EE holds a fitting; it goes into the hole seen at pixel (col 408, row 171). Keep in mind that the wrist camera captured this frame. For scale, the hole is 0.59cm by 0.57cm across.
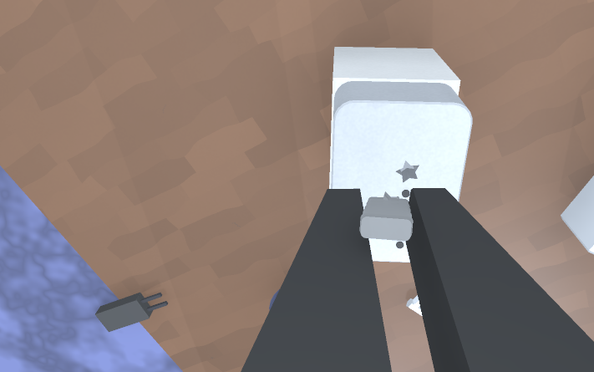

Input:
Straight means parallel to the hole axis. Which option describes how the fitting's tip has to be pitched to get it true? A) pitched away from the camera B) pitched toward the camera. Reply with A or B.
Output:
B
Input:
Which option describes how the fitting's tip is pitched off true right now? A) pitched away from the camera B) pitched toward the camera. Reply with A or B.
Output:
A
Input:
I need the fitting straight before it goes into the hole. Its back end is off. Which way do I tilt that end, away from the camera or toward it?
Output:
Away from the camera.
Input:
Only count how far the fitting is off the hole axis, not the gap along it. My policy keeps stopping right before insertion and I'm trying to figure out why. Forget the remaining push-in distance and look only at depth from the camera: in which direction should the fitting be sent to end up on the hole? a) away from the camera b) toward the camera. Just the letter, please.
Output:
b
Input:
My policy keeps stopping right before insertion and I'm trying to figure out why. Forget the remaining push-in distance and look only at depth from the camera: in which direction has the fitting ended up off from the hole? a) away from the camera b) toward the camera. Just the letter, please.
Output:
a
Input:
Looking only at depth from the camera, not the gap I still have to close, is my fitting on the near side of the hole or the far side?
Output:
It's on the far side.
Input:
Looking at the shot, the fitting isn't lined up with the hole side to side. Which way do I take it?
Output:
Right
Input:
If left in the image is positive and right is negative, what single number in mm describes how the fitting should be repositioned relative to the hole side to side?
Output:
-6.2 mm
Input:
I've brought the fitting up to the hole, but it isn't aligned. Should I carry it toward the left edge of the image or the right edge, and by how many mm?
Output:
The right edge, 6.2 mm
